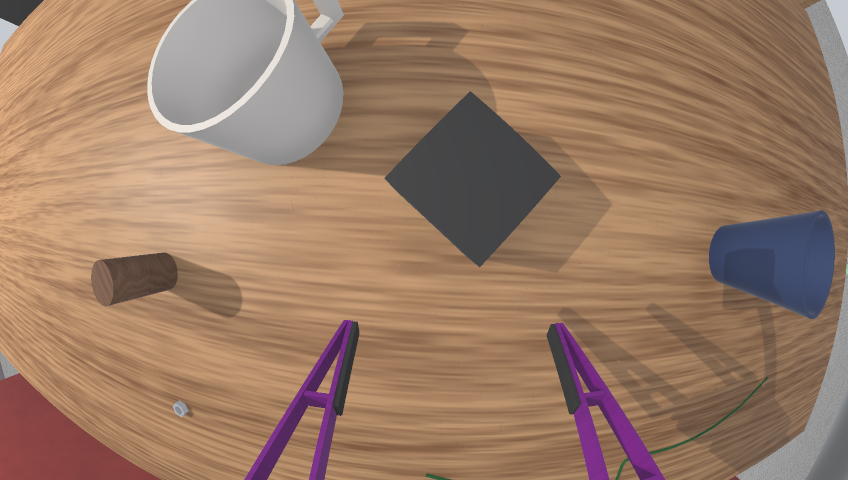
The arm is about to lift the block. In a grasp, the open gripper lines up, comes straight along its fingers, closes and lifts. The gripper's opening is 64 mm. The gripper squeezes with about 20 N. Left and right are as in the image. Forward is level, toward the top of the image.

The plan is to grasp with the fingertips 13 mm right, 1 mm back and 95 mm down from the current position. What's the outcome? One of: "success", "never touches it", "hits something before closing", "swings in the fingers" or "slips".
never touches it
